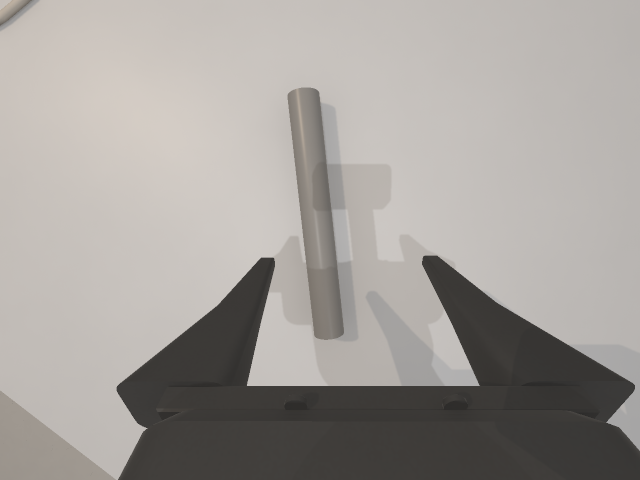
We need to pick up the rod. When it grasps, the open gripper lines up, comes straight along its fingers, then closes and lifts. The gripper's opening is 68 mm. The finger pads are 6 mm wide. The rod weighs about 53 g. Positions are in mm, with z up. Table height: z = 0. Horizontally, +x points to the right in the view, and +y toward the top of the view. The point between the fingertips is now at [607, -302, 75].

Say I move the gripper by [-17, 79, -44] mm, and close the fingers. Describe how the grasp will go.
The fingers miss it, and close on air.

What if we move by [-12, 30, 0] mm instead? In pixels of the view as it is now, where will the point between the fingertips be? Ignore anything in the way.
[322, 194]

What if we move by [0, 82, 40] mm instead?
[361, 5]

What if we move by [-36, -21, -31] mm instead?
[281, 287]

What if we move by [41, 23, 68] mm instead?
[572, 202]

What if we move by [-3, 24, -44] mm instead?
[337, 211]

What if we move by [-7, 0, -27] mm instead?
[331, 253]

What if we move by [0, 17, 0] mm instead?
[348, 225]
